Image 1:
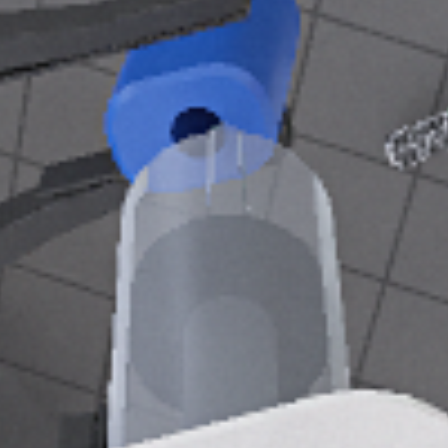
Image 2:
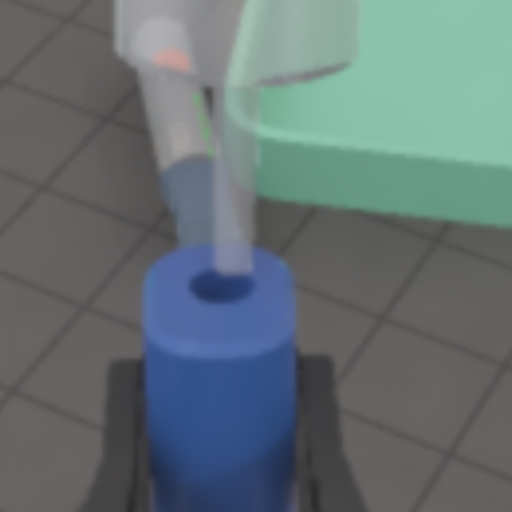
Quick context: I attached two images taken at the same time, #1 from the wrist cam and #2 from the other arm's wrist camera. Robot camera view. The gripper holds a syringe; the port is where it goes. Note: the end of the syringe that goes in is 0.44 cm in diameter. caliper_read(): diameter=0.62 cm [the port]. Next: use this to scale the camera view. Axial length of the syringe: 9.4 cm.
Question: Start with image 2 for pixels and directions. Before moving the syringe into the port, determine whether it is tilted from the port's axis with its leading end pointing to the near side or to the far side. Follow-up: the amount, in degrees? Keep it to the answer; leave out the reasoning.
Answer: 7° to the near side

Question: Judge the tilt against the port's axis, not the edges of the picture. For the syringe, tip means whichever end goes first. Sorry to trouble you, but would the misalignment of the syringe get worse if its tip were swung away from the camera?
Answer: No

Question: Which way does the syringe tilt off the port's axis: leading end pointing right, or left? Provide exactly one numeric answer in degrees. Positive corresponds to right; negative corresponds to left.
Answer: -2

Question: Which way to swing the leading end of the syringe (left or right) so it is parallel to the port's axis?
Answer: Right

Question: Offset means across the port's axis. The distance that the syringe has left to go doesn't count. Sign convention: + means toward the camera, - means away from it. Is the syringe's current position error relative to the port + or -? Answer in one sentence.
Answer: The error is -.

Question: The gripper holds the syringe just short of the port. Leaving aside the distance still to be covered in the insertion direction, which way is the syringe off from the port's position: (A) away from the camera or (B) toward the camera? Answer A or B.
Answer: A

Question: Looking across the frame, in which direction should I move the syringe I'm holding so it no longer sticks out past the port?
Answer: To the left.

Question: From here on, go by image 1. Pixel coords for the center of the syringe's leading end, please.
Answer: (225, 137)

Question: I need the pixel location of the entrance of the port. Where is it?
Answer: (199, 133)

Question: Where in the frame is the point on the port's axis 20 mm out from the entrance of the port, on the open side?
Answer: (175, 216)

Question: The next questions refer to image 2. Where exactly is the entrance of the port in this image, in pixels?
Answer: (221, 285)

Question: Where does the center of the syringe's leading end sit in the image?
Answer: (232, 266)

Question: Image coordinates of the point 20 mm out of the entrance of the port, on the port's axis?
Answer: (217, 90)

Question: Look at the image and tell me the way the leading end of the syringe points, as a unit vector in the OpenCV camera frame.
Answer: [-0.02, 0.88, 0.47]

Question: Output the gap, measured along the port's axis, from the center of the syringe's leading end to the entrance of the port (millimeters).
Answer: 0.4

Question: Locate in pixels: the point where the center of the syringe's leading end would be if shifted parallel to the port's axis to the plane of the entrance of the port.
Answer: (233, 269)

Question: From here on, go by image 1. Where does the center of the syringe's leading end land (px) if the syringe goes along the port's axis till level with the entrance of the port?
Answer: (225, 136)

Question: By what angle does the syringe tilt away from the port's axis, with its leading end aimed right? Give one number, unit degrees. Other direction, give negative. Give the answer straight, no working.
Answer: -7
